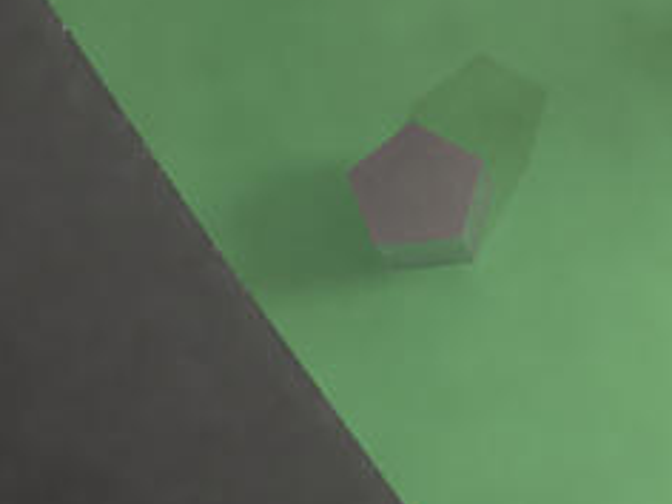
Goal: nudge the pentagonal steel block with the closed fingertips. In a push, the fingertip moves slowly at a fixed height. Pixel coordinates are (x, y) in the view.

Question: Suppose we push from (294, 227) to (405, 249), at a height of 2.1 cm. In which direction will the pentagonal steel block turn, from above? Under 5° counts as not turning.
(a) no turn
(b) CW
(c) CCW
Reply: c
